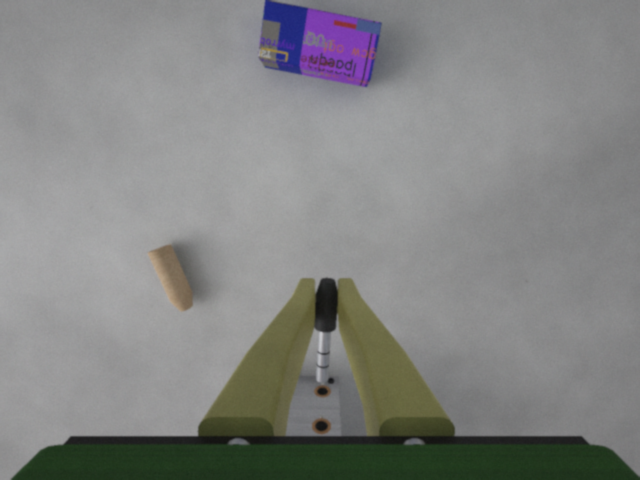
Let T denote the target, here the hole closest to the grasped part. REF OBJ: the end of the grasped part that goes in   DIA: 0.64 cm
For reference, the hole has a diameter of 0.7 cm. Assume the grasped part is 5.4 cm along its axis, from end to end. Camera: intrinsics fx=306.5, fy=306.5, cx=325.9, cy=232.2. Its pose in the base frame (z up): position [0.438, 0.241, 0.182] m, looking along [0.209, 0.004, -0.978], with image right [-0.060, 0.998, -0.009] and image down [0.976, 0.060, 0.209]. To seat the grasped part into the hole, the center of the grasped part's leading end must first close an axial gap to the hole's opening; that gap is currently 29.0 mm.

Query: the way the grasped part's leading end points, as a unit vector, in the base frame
[1.00, 0.00, 0.00]
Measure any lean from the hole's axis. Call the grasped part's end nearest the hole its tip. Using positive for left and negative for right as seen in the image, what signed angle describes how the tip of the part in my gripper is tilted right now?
2.3°
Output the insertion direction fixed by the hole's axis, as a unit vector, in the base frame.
[1.00, 0.04, 0.00]
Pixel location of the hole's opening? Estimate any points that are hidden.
(321, 426)
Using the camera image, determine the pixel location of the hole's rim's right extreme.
(327, 426)
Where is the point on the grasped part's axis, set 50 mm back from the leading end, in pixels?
(327, 288)
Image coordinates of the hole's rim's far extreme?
(321, 420)
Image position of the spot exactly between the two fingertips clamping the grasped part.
(326, 295)
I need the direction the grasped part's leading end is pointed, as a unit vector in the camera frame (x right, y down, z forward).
[-0.06, 0.98, 0.21]
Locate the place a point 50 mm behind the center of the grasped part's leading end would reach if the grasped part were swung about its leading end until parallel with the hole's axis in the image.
(323, 288)
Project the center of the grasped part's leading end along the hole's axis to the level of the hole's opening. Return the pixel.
(321, 427)
